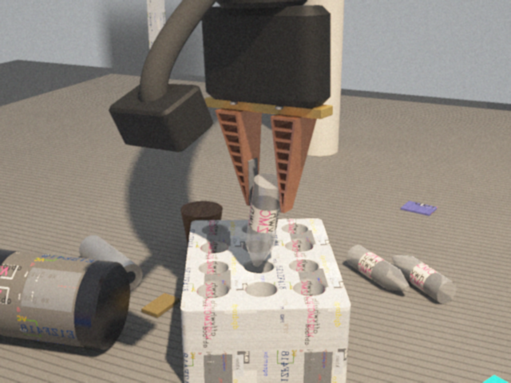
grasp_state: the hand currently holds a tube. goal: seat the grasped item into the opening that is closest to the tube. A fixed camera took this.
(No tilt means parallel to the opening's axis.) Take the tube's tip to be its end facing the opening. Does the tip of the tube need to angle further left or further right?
Further right

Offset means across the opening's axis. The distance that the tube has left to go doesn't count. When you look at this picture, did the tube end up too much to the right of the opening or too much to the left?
left

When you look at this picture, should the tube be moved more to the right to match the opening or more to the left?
right

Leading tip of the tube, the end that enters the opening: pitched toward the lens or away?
Away

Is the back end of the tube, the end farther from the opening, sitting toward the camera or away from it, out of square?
Toward the camera

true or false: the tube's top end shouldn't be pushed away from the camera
false
